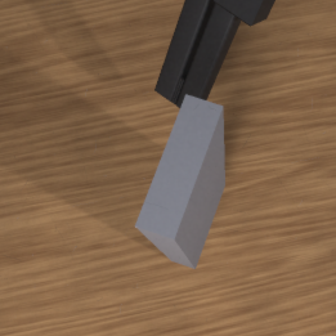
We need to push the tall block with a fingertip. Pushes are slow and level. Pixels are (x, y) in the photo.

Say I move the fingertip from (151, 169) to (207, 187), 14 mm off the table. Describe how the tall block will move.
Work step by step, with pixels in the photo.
In the photo, it goes mostly right.
The center of mass is at (191, 200). Projected to the push's height, it's at (197, 218).
The push's line passes above the center of mass.
Pushing right, above the center of mass, turns it clockwise.
Answer: It slides, and turns clockwise by about 40° (seen from above).
